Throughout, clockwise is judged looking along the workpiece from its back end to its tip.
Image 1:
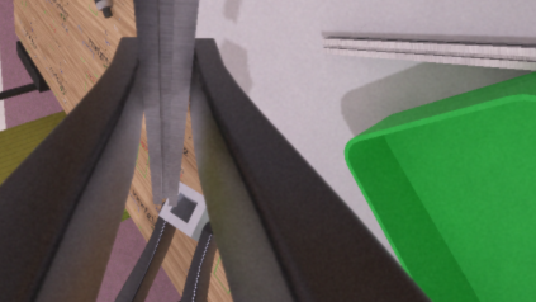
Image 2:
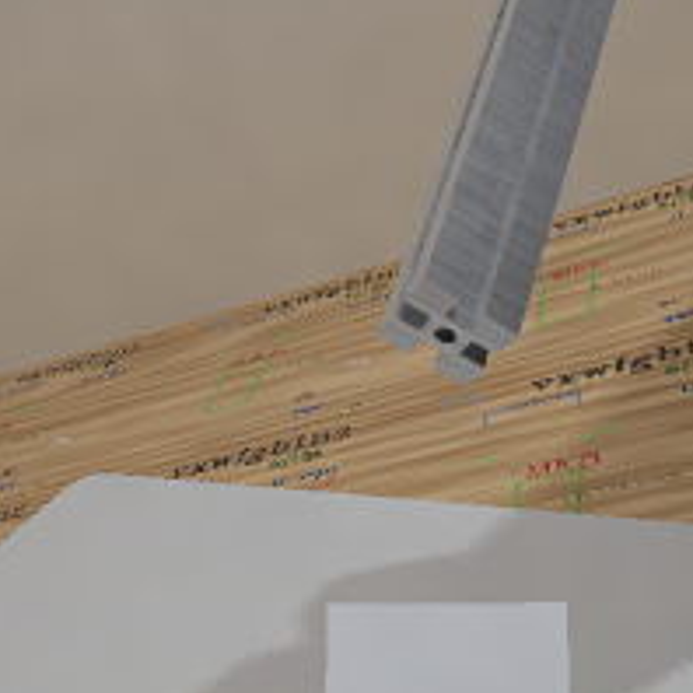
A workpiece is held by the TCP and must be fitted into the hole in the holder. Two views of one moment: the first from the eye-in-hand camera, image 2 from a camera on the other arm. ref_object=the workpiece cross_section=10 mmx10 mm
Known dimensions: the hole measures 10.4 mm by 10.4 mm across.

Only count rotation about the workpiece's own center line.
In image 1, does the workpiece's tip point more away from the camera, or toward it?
away
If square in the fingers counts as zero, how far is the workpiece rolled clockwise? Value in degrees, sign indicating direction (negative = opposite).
+4
